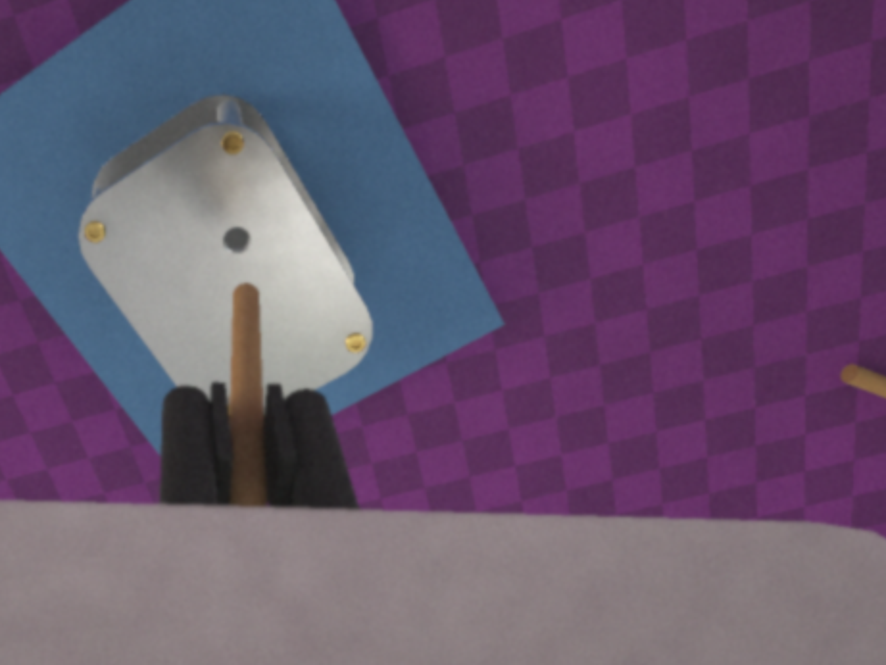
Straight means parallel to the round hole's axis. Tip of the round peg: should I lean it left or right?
Left.

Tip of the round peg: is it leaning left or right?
Right.

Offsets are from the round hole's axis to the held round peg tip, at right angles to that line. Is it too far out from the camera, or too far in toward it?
Too far out from the camera, 1 mm.

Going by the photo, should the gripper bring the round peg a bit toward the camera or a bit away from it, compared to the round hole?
A bit toward the camera, 1 mm.

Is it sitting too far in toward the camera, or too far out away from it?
Too far out away from it
